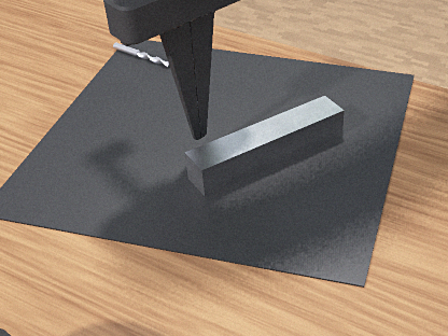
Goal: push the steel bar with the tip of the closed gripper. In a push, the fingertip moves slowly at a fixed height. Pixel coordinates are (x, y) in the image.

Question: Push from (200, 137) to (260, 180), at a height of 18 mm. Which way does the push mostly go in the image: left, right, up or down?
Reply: right

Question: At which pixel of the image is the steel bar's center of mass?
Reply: (267, 143)

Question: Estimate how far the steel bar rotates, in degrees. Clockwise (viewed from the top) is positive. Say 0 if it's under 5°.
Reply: -39
